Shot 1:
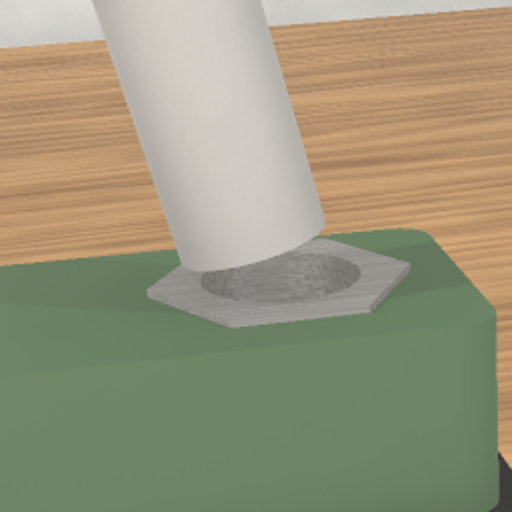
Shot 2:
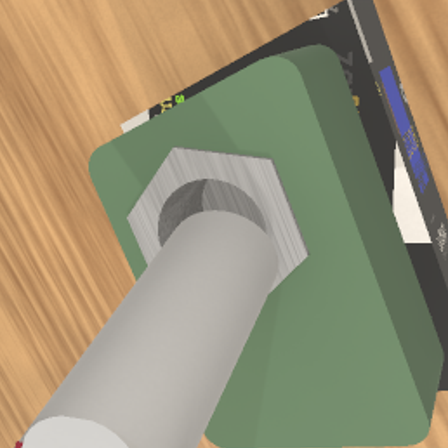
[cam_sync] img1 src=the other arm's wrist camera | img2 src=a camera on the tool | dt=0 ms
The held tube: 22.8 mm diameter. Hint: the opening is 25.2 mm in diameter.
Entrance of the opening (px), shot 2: (209, 234)

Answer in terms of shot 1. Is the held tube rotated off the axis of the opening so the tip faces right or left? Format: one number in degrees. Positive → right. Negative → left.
12.6

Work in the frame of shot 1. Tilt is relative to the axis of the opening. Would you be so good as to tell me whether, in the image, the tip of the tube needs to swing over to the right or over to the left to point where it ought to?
It needs to swing 12.6° over to the left.
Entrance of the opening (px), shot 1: (280, 276)

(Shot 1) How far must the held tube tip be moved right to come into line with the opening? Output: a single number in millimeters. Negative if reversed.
4
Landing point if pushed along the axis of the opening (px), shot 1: (257, 287)
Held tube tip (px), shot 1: (253, 241)
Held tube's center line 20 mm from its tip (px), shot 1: (212, 113)

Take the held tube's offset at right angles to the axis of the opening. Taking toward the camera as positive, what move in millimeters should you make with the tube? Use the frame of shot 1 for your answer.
-5 mm

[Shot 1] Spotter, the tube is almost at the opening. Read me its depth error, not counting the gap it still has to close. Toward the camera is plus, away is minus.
+5 mm
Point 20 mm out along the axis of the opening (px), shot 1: (271, 149)
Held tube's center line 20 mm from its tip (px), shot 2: (187, 316)
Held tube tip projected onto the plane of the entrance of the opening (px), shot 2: (233, 247)
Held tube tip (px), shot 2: (221, 258)

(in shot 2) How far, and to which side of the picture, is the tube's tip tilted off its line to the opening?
4.5° to the left

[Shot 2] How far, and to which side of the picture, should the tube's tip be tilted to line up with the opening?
4.5° to the right
